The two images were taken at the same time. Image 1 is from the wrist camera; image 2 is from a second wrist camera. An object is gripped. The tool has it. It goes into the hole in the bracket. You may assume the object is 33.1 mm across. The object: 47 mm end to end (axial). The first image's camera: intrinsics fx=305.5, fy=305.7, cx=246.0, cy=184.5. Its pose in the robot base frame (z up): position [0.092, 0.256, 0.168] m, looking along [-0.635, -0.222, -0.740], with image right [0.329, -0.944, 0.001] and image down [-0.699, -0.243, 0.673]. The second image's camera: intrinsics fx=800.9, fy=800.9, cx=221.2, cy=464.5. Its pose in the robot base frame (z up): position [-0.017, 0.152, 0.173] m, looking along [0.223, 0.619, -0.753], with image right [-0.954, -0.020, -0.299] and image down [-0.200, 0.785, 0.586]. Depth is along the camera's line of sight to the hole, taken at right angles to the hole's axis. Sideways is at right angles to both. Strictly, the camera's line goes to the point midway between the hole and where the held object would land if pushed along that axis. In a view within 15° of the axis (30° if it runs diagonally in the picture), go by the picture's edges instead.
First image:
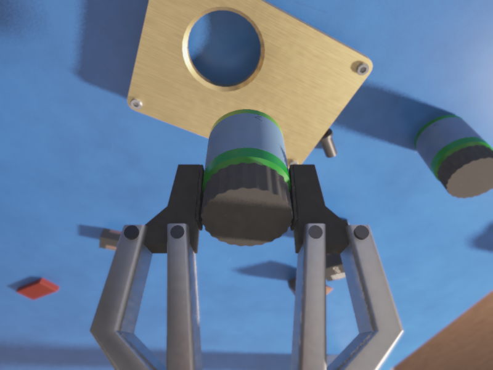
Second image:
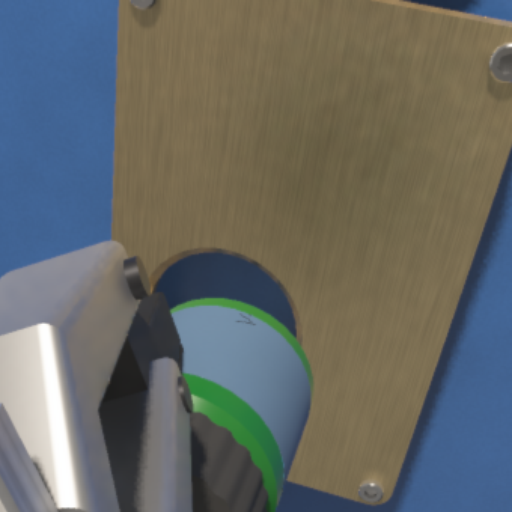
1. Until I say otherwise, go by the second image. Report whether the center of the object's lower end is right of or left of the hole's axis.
Right
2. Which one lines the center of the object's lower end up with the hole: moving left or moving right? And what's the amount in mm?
Left, 6.9 mm
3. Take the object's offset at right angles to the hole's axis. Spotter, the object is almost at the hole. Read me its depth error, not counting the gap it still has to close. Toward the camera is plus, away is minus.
+23.3 mm
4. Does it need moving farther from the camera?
Yes.
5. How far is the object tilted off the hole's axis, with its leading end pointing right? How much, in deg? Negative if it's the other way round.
-1
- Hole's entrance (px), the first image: (223, 52)
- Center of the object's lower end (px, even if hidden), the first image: (245, 139)
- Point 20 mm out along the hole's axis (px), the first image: (221, 67)
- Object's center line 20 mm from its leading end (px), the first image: (246, 168)
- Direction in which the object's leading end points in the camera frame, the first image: [-0.01, -0.70, 0.71]
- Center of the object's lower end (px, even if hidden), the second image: (227, 376)
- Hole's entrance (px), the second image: (218, 329)
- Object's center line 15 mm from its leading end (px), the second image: (204, 419)
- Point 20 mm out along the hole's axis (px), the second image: (192, 369)
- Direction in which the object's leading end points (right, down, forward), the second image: [0.27, -0.58, 0.77]
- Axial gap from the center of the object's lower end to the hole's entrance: 47.6 mm
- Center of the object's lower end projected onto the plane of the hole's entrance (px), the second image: (288, 272)
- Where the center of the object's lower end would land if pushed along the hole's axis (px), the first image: (245, 92)
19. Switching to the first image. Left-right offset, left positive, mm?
-13.3 mm
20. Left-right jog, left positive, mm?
13.3 mm
